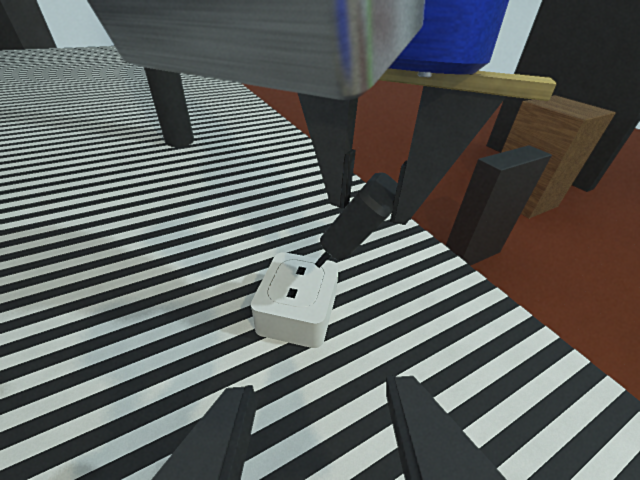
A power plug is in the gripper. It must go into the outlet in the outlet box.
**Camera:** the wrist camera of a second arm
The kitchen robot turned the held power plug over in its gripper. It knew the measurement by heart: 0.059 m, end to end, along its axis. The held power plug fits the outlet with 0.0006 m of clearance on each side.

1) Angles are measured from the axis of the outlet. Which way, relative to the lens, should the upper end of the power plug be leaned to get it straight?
Away from the lens
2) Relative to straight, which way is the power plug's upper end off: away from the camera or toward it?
Its upper end is off toward the camera.
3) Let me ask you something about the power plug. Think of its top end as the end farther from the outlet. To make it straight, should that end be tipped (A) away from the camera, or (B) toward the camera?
A
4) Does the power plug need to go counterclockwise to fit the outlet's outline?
Yes
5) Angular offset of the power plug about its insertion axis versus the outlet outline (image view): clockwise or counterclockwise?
clockwise
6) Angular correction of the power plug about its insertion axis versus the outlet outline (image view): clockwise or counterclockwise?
counterclockwise
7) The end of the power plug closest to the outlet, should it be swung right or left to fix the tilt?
It should be swung right.
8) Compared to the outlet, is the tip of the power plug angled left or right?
Left.
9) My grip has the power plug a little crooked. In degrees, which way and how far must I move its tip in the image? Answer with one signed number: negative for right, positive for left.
-28.5°
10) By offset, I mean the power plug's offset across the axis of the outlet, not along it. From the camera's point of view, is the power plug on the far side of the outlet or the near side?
The near side
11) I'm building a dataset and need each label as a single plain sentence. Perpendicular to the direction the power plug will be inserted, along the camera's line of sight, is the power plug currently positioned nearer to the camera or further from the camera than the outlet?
It is positioned nearer to the camera.
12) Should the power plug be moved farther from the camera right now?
Yes
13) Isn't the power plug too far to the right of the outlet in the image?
Yes
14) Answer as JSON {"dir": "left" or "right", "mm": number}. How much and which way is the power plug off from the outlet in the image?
{"dir": "right", "mm": 18.9}
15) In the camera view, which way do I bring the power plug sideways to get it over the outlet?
To the left
